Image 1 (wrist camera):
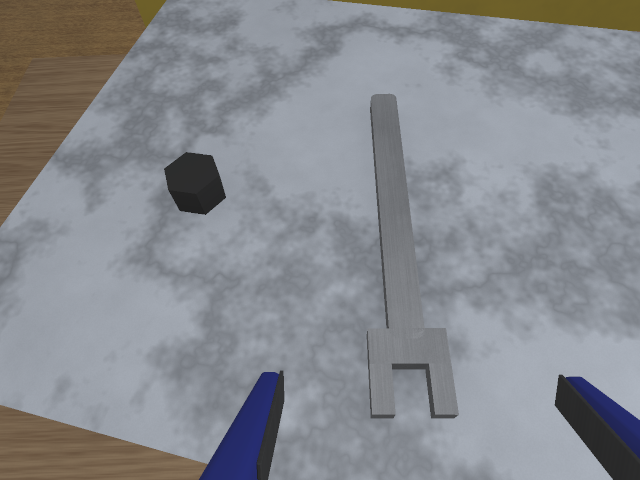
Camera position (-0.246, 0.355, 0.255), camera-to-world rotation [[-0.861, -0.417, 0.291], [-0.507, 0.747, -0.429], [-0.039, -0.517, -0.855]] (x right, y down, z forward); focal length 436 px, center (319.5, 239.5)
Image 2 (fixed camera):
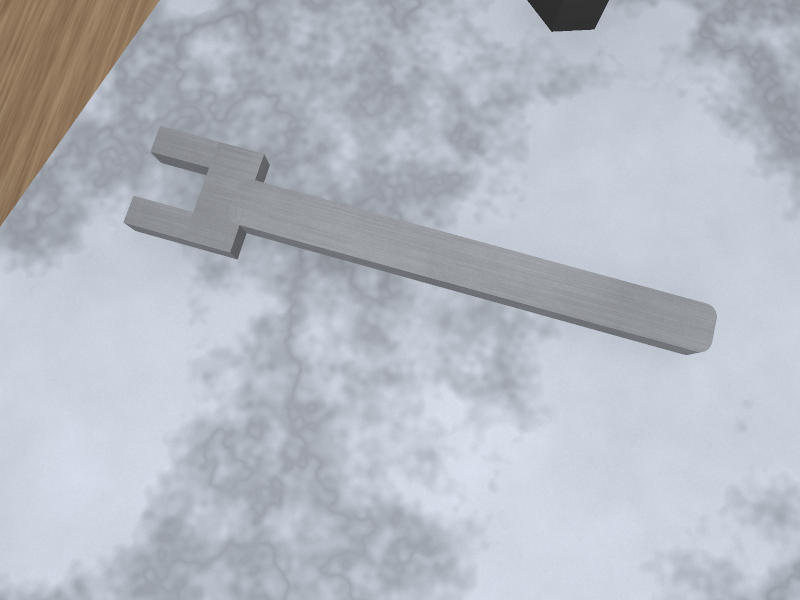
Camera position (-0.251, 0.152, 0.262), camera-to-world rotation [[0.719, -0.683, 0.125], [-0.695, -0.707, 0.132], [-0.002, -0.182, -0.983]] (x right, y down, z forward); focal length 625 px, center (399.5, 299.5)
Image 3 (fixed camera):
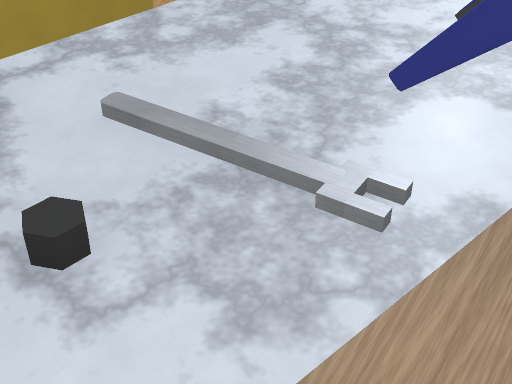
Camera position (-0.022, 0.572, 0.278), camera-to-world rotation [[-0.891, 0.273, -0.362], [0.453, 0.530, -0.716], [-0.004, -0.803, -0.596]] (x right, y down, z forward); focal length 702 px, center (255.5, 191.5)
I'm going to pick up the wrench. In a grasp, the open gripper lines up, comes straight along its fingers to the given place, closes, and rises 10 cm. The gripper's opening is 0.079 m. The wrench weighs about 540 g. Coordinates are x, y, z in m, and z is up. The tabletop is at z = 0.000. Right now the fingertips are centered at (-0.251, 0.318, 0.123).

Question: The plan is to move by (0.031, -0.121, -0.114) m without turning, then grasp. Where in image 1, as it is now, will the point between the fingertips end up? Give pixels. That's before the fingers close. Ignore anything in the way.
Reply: (423, 237)

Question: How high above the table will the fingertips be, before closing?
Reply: 0.009 m

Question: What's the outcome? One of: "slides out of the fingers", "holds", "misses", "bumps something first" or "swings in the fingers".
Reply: holds
